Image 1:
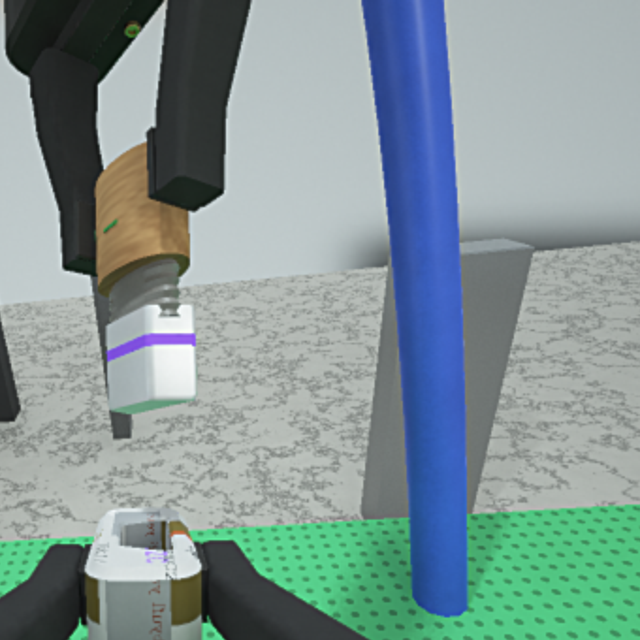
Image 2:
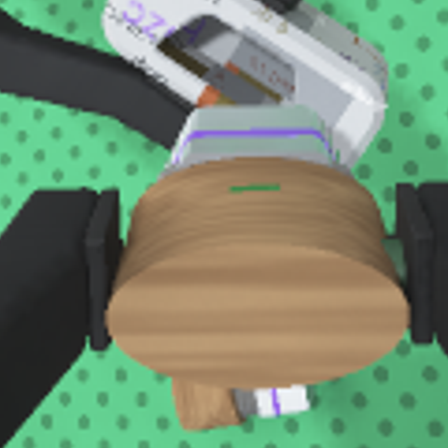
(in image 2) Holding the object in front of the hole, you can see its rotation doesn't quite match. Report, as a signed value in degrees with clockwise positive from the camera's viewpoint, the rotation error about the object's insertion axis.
-33.4 degrees
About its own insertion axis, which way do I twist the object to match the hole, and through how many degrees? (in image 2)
Clockwise, through 33.4 degrees.
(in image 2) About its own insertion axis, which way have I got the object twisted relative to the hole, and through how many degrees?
Counterclockwise, through 33.4 degrees.
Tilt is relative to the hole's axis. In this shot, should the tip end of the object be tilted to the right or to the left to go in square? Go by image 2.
It should be tilted to the right.
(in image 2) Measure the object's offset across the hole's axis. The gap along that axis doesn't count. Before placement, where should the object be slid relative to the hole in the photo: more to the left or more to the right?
It should be slid more to the left.
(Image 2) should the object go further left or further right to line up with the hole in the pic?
further left
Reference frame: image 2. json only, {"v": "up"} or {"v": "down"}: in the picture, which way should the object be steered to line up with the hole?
{"v": "up"}
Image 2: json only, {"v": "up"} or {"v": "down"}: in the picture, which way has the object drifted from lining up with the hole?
{"v": "down"}
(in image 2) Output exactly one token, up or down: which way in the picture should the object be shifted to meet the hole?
up
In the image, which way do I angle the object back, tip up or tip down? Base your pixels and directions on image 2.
Tip down
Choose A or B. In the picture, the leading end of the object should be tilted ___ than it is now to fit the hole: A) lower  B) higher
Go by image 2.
A
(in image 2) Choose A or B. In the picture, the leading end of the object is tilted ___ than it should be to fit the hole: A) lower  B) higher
B
